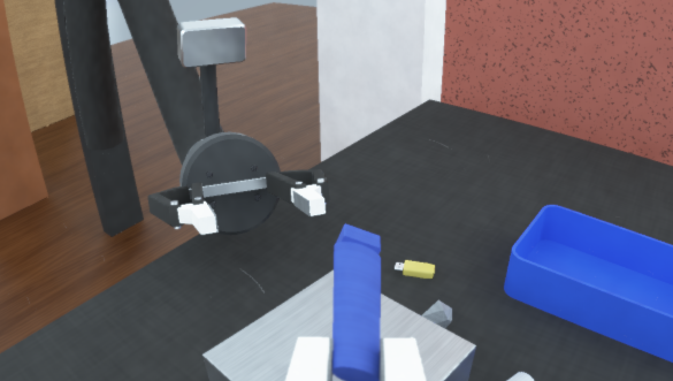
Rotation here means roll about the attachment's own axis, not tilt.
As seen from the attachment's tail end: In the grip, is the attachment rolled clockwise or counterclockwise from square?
clockwise
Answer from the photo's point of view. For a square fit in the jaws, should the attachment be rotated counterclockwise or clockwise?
counterclockwise
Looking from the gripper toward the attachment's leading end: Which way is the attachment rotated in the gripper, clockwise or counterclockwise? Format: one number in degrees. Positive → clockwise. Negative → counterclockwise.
22
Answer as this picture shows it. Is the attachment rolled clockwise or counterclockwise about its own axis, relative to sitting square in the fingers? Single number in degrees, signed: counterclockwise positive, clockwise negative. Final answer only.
-22
